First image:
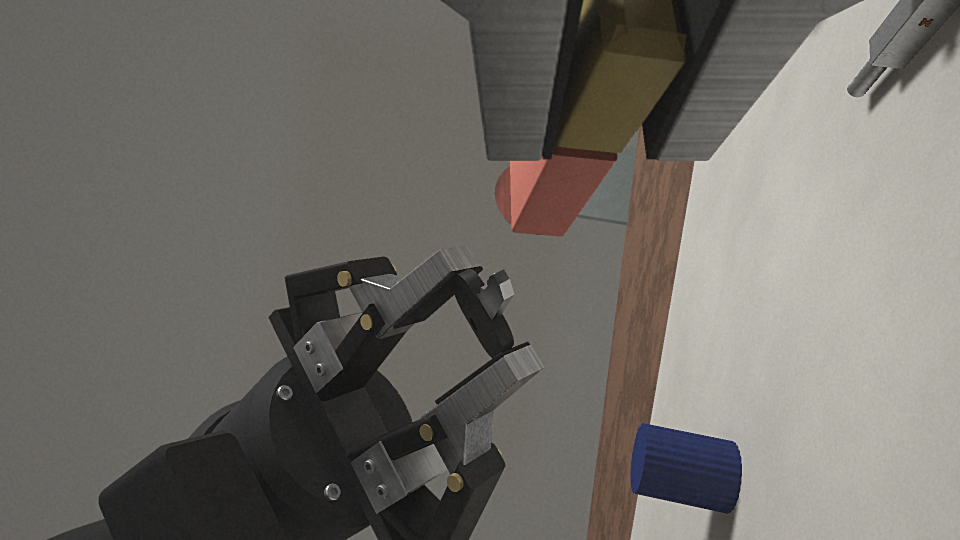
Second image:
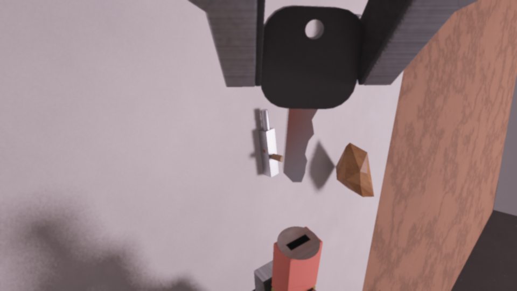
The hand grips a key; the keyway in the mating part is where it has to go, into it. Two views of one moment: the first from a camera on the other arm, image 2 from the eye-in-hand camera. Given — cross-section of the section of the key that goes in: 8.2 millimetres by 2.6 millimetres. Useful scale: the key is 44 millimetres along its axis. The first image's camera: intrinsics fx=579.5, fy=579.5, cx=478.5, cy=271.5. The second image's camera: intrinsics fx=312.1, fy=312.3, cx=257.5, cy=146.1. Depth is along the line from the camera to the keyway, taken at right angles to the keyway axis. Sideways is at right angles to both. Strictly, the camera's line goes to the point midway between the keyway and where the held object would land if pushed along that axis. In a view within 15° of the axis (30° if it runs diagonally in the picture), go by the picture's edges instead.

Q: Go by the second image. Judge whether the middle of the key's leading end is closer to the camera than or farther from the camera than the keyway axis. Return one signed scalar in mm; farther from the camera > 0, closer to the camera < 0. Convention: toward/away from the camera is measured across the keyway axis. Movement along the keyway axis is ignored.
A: -2
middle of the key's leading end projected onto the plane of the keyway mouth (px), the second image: (290, 246)
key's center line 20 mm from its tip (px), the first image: (488, 301)
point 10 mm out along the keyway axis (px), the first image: (521, 224)
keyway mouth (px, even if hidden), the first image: (536, 196)
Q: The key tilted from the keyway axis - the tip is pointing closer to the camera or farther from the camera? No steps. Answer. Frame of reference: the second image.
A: closer
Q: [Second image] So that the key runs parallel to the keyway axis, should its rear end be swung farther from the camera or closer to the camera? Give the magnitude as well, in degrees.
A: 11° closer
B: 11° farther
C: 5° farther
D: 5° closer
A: D
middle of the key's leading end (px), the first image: (501, 276)
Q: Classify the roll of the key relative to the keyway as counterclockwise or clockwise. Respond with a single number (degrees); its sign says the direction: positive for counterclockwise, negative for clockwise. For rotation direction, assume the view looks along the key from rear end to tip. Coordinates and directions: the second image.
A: -31
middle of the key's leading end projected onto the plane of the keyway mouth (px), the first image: (536, 214)
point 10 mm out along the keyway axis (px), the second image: (300, 220)
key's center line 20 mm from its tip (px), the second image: (303, 112)
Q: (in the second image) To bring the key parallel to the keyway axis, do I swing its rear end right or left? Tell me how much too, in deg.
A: 1° left
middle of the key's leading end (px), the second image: (296, 179)
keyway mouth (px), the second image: (298, 242)
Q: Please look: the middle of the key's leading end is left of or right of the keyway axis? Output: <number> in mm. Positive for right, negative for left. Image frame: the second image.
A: -2
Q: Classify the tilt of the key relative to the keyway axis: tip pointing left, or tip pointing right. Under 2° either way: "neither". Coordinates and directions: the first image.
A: neither
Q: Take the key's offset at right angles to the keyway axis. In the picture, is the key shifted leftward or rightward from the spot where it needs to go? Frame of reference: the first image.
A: It's shifted rightward.
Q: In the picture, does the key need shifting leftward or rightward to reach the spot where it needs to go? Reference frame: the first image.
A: It needs shifting leftward.
